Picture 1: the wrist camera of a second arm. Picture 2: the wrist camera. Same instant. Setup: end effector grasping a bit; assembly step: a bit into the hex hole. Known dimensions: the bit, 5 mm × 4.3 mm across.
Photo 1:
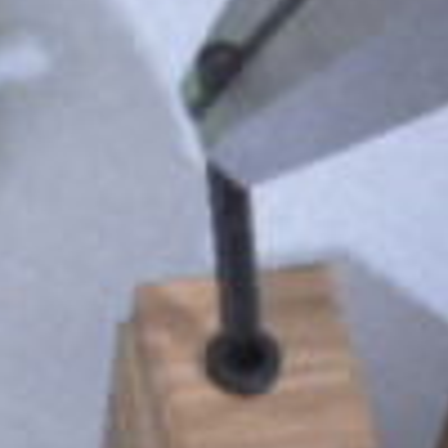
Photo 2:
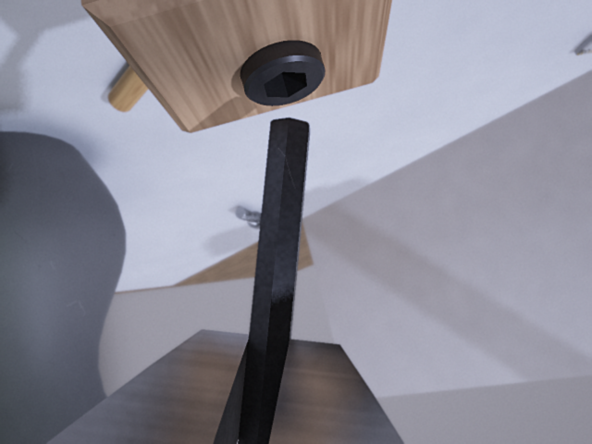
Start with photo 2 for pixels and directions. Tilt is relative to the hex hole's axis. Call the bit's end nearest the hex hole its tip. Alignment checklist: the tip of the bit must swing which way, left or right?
left
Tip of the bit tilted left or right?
Right
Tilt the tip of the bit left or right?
Left
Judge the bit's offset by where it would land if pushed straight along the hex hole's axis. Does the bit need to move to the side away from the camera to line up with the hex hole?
No
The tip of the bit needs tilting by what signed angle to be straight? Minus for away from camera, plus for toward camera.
-7°
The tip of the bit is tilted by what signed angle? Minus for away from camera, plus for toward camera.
+7°
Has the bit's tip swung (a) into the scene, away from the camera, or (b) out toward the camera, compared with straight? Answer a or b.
b
